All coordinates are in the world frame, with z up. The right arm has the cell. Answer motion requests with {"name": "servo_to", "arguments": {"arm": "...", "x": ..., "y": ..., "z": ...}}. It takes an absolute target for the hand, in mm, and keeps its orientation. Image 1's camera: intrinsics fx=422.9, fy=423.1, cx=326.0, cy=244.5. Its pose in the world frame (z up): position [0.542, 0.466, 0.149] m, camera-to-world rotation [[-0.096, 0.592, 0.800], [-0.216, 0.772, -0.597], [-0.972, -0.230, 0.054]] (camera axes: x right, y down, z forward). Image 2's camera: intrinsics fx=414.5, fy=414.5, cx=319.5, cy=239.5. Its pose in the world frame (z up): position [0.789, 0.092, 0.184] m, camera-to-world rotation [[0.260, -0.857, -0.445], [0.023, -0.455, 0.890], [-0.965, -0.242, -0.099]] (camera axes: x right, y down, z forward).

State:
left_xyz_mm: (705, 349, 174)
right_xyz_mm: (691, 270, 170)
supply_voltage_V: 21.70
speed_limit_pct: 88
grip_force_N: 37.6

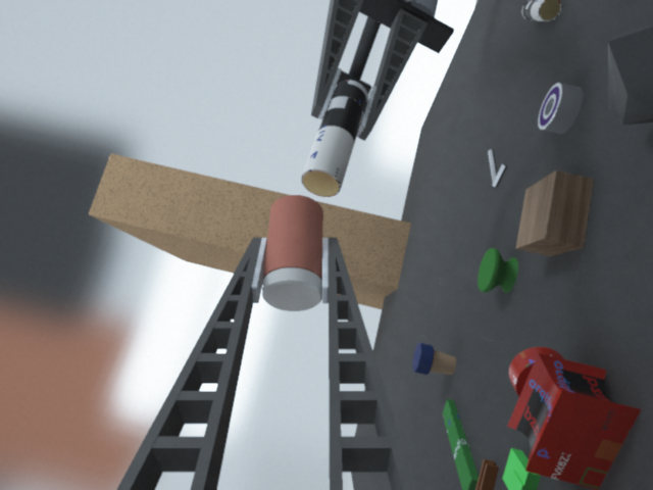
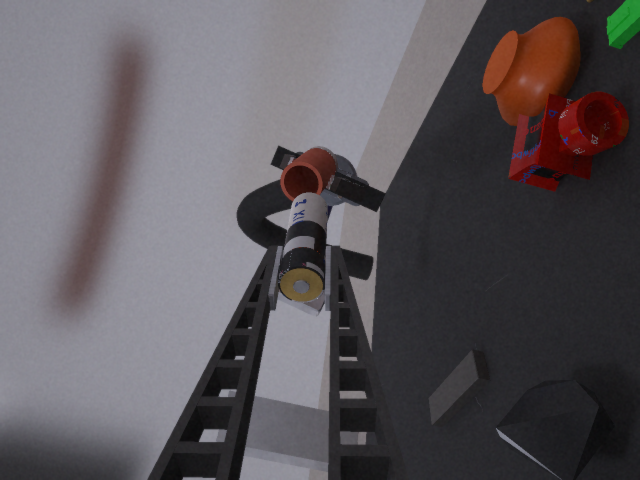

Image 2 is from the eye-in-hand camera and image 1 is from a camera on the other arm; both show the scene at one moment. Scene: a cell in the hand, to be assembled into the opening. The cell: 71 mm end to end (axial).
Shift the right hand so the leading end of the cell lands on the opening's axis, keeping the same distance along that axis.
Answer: {"name": "servo_to", "arguments": {"arm": "right", "x": 699, "y": 272, "z": 181}}
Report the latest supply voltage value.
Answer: 21.70 V
